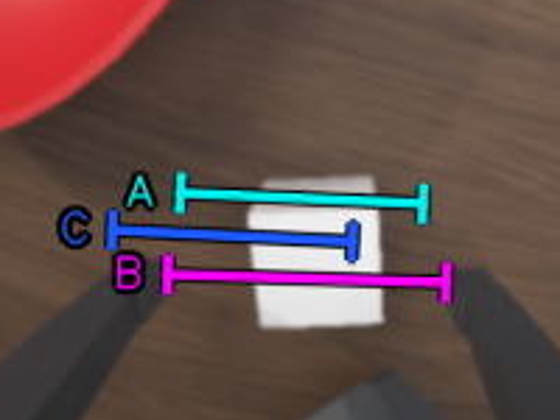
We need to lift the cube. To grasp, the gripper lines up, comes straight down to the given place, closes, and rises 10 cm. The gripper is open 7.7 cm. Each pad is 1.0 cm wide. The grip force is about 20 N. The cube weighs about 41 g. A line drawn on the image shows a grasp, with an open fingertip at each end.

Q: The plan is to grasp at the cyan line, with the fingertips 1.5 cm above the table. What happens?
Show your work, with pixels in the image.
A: Open fingertips: [180, 192] and [423, 203]
Way in: clear.
The fingers overlap it by 2.1 cm from their tips.
Width at the pads: 3.5 cm
Once gripped, the pads press on it about 5° from head-on.
Weight: about 41 g
Center of mass: [319, 248], 1.6 cm horizontally from the middle of where it's gripped
The pads can hold that.
Answer: It's held firmly, and lifts cleanly.
